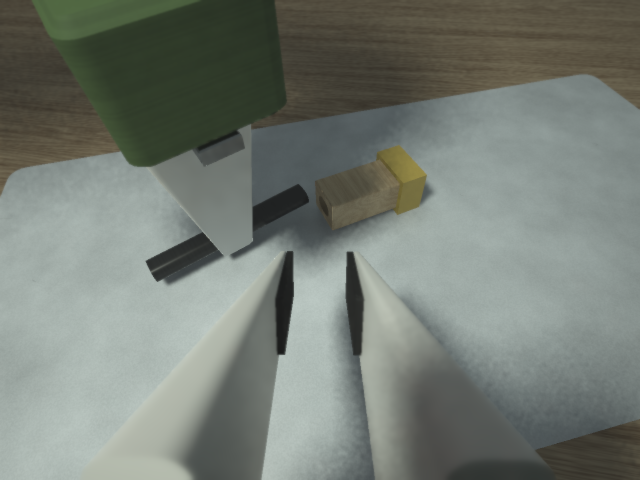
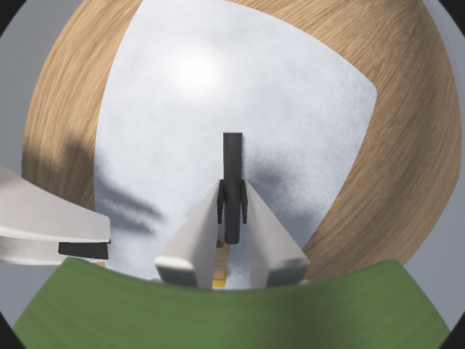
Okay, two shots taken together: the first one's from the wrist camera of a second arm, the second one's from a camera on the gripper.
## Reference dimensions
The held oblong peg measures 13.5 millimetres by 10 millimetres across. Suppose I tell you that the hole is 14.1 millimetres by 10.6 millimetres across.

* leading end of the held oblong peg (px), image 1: (302, 193)
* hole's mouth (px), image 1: (323, 205)
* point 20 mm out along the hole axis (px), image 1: (291, 216)
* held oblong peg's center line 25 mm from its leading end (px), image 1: (266, 212)
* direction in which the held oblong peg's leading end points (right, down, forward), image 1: [0.83, -0.47, 0.29]
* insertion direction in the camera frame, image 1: [0.91, -0.34, 0.23]
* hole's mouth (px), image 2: (216, 243)
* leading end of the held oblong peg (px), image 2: (232, 240)
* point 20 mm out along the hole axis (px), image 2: (219, 227)
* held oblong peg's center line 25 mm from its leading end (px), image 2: (232, 218)
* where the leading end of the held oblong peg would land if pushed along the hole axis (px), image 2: (230, 246)
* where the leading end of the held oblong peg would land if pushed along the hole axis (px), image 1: (314, 189)
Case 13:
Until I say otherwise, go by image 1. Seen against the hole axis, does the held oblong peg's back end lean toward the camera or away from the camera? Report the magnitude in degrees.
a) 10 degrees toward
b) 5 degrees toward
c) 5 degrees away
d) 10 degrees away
b
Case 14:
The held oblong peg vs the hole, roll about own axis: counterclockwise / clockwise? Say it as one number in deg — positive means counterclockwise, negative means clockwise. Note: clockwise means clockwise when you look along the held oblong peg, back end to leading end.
-3
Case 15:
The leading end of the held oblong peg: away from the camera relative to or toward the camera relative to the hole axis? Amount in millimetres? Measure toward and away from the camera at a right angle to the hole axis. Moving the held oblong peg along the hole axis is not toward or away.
away, 7.4 mm
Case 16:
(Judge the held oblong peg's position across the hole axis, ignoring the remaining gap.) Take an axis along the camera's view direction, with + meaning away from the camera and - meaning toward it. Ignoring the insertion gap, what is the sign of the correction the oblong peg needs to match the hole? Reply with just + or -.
-
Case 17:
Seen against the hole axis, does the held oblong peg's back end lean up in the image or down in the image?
down
